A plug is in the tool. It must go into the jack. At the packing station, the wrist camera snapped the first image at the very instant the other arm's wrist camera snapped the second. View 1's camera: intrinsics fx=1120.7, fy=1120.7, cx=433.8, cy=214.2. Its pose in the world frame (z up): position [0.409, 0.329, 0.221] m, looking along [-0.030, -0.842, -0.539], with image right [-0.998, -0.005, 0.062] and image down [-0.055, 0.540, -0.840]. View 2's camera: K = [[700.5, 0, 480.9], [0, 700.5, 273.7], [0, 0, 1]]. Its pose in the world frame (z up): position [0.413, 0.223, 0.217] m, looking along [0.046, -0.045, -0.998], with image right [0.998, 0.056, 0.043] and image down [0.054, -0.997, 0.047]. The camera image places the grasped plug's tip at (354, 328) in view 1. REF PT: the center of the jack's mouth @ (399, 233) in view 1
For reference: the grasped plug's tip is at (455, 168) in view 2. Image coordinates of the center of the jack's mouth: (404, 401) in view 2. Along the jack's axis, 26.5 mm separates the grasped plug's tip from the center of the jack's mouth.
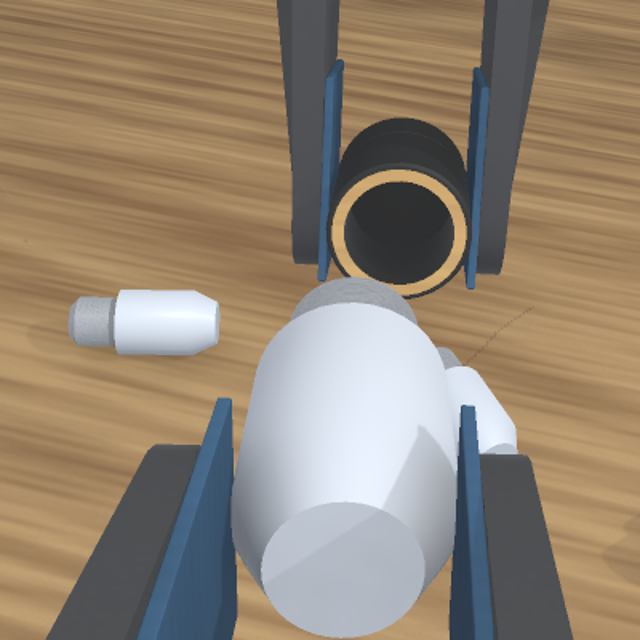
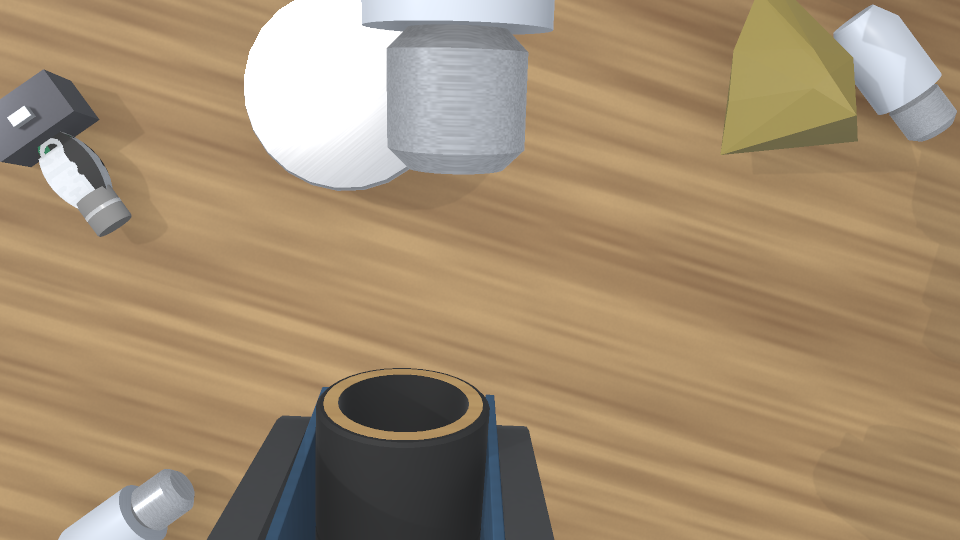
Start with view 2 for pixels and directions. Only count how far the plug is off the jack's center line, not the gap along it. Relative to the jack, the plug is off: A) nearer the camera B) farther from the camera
B
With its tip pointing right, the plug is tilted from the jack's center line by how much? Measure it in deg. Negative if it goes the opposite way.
2.2
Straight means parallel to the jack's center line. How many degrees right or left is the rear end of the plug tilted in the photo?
2.2° left.
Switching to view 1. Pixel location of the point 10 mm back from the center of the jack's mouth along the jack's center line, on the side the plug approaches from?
(397, 262)
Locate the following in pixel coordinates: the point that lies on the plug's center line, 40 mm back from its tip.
(344, 553)
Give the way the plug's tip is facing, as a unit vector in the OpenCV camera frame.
[-0.05, -0.34, 0.94]
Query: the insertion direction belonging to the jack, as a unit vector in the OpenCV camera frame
[-0.01, -0.34, 0.94]
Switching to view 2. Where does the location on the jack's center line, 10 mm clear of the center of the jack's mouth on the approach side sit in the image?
(407, 317)
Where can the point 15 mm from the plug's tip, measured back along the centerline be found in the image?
(458, 17)
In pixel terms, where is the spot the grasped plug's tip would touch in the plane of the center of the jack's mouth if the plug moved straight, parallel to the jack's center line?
(443, 396)
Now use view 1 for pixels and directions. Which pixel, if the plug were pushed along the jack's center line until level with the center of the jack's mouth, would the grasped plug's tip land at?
(365, 242)
